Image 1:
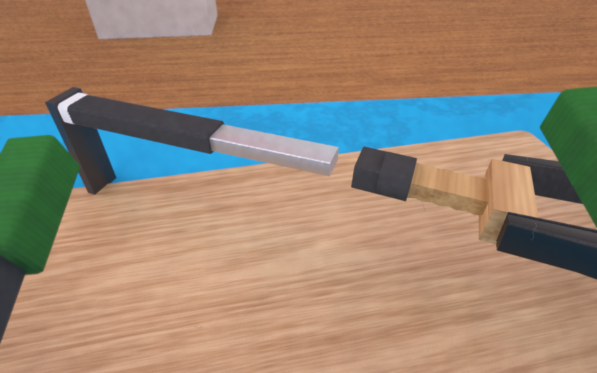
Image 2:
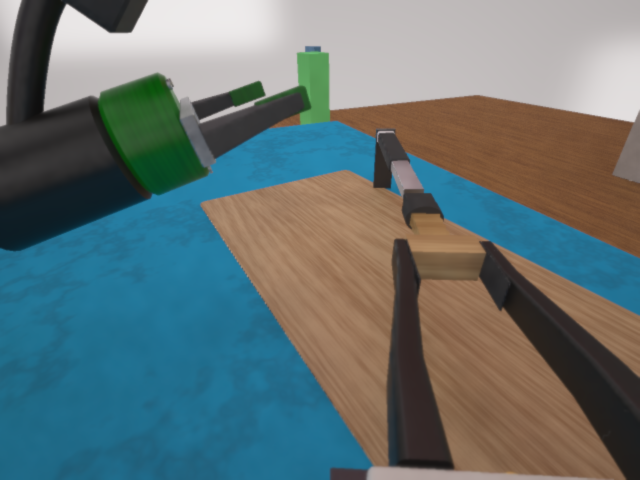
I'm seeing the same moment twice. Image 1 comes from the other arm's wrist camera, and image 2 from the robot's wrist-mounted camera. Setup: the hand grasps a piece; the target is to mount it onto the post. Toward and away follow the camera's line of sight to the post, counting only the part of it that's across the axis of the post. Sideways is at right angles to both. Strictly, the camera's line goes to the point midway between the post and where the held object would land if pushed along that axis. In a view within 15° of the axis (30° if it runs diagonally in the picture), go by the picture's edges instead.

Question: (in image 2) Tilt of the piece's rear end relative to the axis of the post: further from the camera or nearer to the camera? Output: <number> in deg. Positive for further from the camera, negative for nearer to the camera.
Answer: 2
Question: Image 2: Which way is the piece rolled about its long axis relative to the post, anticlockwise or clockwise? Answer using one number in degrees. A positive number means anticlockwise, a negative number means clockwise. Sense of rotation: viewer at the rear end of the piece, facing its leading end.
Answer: -2
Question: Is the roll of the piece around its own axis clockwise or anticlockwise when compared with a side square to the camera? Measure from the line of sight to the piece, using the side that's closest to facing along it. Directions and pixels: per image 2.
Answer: clockwise
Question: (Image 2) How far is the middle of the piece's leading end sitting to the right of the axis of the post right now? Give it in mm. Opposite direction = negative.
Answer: 0
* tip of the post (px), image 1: (334, 161)
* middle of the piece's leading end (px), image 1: (357, 166)
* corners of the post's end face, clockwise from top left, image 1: (338, 146), (337, 160), (329, 177), (330, 163)
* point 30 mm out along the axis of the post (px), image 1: (396, 174)
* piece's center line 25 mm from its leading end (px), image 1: (410, 179)
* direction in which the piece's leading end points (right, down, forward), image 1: [-0.94, -0.25, 0.25]
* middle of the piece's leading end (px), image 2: (416, 201)
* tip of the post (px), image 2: (413, 194)
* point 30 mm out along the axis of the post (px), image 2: (422, 213)
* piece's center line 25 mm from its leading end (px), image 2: (424, 219)
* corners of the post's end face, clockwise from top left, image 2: (403, 189), (424, 188), (422, 199), (402, 200)
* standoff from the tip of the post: 11 mm
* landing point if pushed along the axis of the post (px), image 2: (413, 194)
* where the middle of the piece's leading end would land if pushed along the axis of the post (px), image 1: (334, 161)
